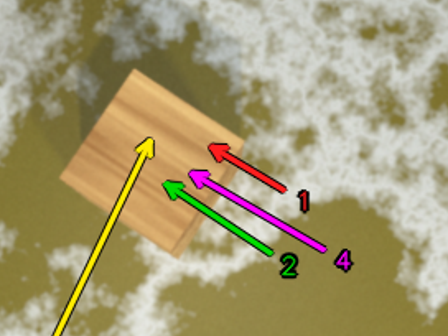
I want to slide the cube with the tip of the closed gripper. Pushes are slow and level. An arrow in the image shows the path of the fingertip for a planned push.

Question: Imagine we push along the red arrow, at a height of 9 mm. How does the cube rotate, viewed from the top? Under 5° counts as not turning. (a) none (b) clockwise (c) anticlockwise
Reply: c

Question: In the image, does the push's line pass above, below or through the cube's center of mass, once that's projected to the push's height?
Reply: Above it

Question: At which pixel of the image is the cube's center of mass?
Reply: [158, 172]

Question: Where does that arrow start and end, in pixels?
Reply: From [283, 189] to [211, 147]
